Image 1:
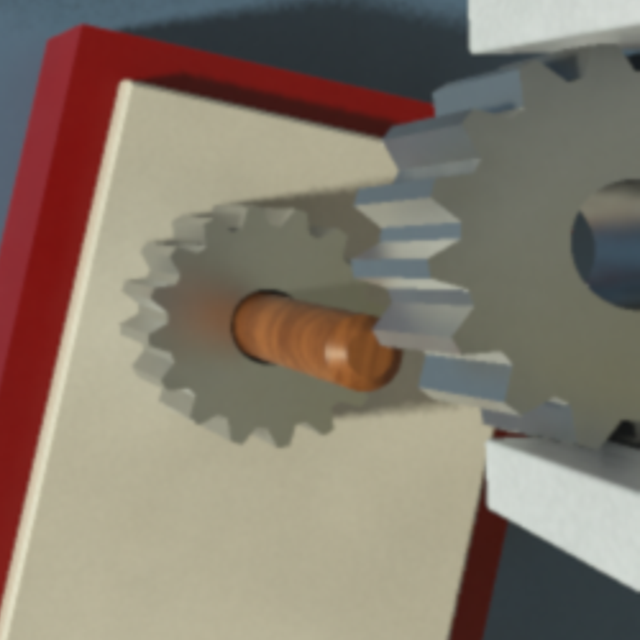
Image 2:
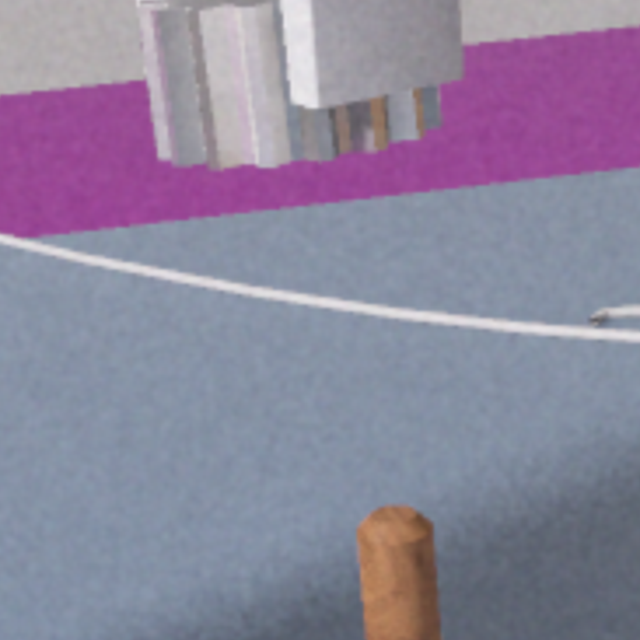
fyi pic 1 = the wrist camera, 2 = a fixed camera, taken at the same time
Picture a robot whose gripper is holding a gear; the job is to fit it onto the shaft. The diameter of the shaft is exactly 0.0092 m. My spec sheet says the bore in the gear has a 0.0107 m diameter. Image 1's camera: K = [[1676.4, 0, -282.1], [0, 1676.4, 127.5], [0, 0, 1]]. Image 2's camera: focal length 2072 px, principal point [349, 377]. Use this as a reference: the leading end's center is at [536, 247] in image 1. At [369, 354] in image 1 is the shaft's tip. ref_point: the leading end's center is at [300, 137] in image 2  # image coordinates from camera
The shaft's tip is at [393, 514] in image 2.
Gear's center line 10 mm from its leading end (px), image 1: [590, 246]
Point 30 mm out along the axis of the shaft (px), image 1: [482, 385]
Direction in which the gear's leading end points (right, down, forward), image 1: [0.02, 0.08, 1.00]
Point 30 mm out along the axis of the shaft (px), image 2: [373, 273]
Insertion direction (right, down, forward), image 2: [0.08, 0.94, 0.33]
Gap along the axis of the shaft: 44 mm
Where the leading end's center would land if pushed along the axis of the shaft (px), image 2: [332, 480]
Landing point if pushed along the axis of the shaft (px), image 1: [360, 233]
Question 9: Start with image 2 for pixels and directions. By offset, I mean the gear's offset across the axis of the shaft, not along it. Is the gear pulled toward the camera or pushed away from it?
pushed
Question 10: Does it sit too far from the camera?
Yes.
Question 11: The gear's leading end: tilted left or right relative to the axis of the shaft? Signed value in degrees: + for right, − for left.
2
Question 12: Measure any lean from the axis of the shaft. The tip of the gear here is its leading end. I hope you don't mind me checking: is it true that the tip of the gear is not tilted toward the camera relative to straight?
No
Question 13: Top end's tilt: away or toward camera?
away
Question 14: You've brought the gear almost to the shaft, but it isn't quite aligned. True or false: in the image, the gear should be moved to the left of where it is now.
False
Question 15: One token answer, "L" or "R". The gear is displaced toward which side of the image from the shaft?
L
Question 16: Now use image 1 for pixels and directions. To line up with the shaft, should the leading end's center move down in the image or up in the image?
Down
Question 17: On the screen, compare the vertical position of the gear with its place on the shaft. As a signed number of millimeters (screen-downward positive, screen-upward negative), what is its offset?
-14 mm
